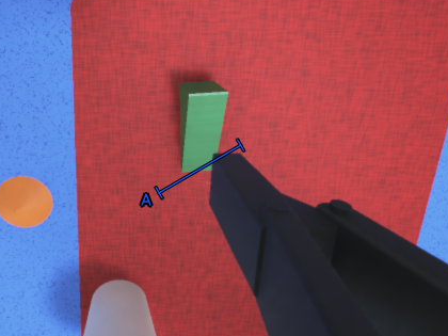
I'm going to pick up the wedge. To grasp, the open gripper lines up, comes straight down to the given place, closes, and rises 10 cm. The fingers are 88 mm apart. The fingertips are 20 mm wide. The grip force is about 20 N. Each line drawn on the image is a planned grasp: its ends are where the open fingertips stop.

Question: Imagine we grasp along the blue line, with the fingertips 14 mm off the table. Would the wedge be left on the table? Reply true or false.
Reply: true
